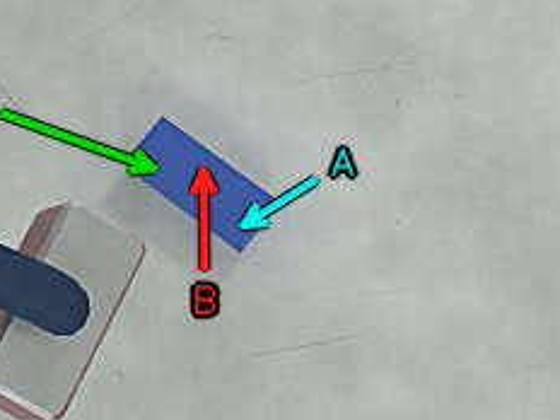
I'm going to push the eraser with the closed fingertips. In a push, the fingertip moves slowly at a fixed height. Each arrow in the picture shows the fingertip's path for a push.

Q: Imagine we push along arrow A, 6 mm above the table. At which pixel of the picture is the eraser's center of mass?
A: [201, 184]

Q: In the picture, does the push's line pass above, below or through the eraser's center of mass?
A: Below it

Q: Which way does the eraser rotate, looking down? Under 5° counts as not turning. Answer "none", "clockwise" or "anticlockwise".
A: clockwise
